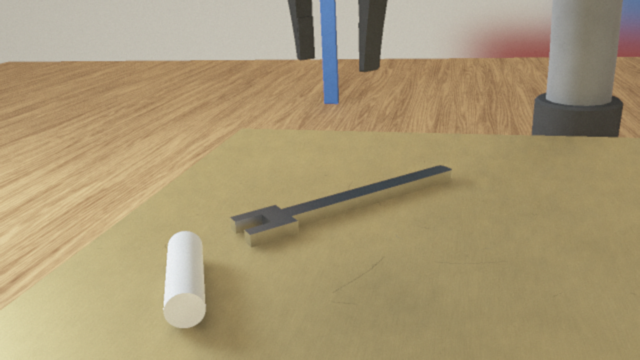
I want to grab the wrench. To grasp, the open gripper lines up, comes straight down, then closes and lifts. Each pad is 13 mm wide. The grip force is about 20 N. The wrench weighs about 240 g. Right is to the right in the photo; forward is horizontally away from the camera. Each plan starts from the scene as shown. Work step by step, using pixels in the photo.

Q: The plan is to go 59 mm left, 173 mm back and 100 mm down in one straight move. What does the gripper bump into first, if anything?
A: Path of the gripper's tip: (335, 64) to (224, 353)
Height above the table: 107 mm to 7 mm
After 187 mm, a finger hits the rod at (195, 281).
Answer: The rod

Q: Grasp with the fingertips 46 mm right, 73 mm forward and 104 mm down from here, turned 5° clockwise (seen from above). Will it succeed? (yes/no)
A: Open fingertips: (368, 158) and (415, 179)
Their height above the table: 3 mm
Way in: a finger hits the wrench at (410, 174).
Answer: no

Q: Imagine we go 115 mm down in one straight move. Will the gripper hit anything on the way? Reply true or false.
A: Path of the gripper's tip: (335, 64) to (341, 217)
Height above the table: 107 mm to -8 mm
After 108 mm, a finger hits the table at (363, 226).
Answer: true

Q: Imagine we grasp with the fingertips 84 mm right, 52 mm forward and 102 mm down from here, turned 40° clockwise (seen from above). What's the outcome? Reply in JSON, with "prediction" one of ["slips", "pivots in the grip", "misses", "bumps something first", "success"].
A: Open fingertips: (444, 188) and (434, 159)
Their height above the table: 5 mm
Way in: clear.
The fingers overlap it by 4 mm from their tips.
Width at the pads: 22 mm
Once gripped, the pads press on it about 15° from head-on.
Weight: about 240 g
Center of mass: (344, 201), 93 mm horizontally from the middle of where it's gripped
That's more twist than the pads can resist.
Answer: {"prediction": "pivots in the grip"}
